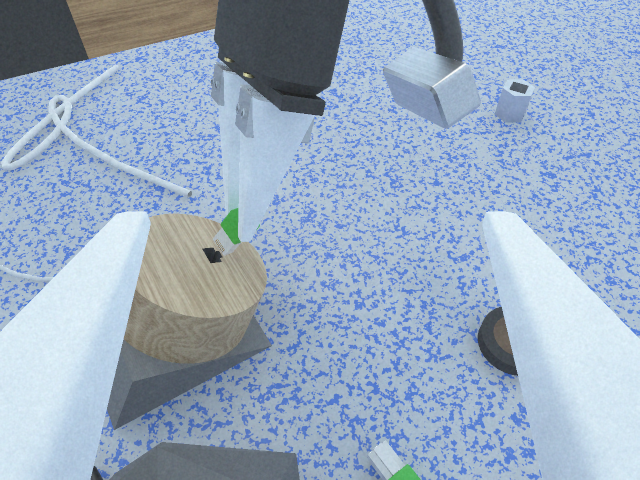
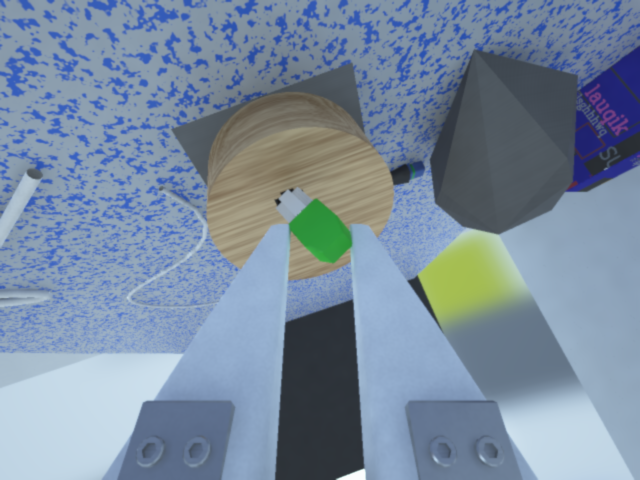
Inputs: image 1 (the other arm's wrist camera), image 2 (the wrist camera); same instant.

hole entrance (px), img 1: (211, 255)
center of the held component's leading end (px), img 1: (222, 245)
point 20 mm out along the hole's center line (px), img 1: (221, 227)
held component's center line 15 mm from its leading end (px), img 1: (234, 231)
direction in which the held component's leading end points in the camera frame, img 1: [-0.54, 0.52, 0.66]
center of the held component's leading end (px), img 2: (291, 202)
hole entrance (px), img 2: (291, 201)
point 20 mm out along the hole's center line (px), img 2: (300, 232)
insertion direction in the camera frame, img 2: [-0.23, -0.66, 0.71]
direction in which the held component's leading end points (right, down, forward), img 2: [-0.49, -0.50, 0.71]
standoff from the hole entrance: 6.7 mm
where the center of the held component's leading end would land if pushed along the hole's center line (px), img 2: (288, 192)
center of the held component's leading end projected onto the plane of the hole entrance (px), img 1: (219, 254)
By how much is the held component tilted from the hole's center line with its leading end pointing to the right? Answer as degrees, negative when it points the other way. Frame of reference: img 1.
-12
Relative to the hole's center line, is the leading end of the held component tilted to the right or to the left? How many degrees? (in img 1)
left, 12°
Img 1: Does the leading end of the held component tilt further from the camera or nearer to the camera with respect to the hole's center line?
further
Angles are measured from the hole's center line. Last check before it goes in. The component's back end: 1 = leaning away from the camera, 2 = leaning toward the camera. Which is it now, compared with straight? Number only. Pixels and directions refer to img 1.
2
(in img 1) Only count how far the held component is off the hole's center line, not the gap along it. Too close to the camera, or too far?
Too far.
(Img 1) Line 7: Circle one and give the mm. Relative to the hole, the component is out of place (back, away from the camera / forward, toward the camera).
Back, away from the camera, 2.4 mm
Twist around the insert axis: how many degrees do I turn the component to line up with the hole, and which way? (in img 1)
17°, clockwise
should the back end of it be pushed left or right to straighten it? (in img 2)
left
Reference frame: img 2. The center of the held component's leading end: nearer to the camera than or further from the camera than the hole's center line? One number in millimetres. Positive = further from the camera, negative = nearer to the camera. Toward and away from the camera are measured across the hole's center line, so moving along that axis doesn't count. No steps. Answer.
-4.5
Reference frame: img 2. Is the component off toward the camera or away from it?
toward
